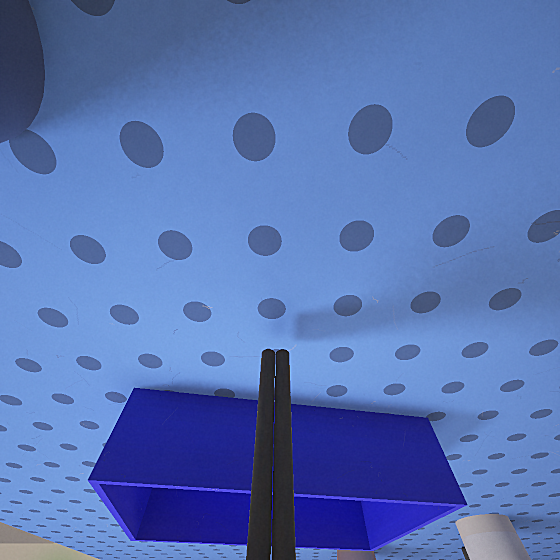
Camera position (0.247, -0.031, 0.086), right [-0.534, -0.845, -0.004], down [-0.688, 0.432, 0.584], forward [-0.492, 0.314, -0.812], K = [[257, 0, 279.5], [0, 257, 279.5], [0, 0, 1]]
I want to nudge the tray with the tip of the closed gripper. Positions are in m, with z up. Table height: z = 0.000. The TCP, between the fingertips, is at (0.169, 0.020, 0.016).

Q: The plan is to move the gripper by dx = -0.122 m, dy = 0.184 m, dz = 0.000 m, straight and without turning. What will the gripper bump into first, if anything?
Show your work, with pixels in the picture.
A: Path of the gripper's tip: (275, 360) to (176, 502)
Height above the table: 0.016 m to 0.016 m
After 0.055 m, a finger hits the tray at (219, 489).
Answer: The tray

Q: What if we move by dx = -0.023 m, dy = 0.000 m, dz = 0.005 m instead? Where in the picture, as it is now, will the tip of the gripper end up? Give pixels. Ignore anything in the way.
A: (302, 396)

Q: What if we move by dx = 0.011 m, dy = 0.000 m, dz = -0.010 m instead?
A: (262, 328)

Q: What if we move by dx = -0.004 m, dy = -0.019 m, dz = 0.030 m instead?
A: (328, 424)

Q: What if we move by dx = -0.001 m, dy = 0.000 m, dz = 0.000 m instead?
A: (276, 361)

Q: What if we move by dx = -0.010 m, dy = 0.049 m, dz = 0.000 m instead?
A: (205, 403)

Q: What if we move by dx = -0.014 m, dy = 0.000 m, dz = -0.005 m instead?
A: (291, 367)

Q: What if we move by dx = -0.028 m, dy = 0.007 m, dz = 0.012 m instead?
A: (295, 420)
